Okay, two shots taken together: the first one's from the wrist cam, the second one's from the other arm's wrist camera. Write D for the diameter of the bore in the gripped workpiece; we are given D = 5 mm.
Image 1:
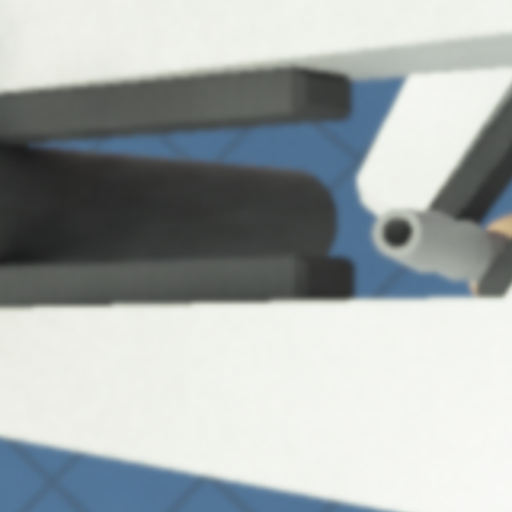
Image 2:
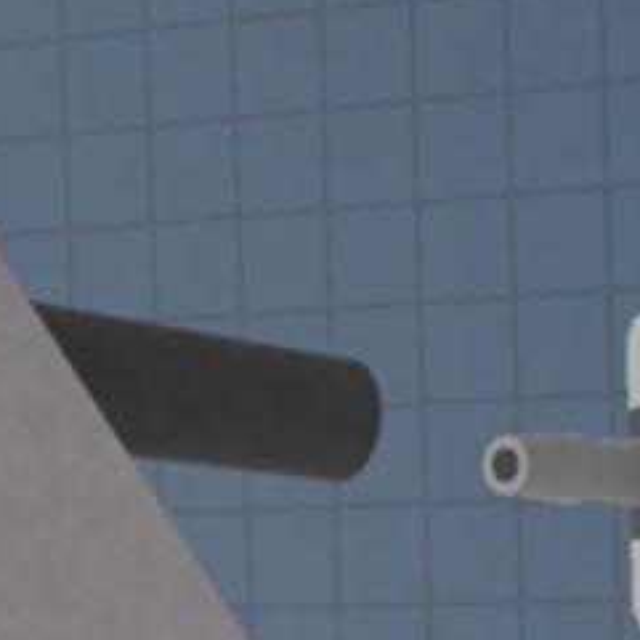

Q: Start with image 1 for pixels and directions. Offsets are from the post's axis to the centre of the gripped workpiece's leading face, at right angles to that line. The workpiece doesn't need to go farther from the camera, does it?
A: No, it doesn't.

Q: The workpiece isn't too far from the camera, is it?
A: Yes, it is.

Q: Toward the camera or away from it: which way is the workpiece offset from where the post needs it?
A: Away

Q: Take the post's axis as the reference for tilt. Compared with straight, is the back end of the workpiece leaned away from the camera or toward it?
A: Away from the camera

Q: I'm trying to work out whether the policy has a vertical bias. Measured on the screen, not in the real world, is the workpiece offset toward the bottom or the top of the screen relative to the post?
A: Bottom

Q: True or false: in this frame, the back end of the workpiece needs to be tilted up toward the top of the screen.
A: True

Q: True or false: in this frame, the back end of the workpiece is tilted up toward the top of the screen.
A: False

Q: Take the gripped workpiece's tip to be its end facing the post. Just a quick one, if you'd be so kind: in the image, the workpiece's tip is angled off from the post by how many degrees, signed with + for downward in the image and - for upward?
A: -6°
